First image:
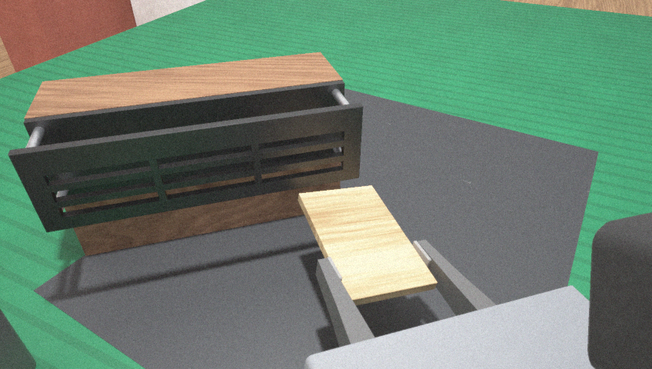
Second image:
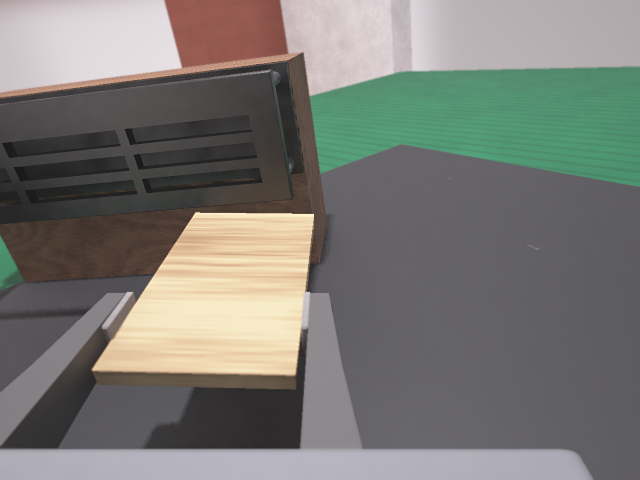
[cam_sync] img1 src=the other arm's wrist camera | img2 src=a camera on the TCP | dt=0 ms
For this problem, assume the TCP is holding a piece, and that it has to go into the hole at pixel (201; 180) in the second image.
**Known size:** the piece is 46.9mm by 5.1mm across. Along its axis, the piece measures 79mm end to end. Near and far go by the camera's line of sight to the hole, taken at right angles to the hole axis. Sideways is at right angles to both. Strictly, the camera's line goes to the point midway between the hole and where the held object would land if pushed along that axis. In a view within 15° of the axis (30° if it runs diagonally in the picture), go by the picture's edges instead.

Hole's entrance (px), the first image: [303, 172]
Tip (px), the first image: [335, 192]
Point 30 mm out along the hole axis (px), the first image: [317, 203]
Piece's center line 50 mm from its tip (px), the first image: [369, 251]
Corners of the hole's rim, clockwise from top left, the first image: [261, 174], [343, 161], [343, 169], [262, 183]
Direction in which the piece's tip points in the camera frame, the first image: [-0.33, -0.61, 0.72]
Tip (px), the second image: [255, 218]
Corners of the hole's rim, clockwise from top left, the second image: [141, 178], [259, 167], [262, 182], [146, 193]
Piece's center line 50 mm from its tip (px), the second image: [224, 299]
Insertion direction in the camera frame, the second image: [0.08, -0.46, 0.89]
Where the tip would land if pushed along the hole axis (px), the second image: [256, 216]
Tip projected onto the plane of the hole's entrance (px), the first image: [334, 190]
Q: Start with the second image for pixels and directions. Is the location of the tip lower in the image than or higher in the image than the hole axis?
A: Lower
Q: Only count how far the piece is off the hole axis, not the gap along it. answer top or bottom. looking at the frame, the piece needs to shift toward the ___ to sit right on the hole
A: top
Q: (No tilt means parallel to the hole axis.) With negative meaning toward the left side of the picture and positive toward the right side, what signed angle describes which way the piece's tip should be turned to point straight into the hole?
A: +3°
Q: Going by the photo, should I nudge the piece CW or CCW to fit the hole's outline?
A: Nudge it 7° CCW.
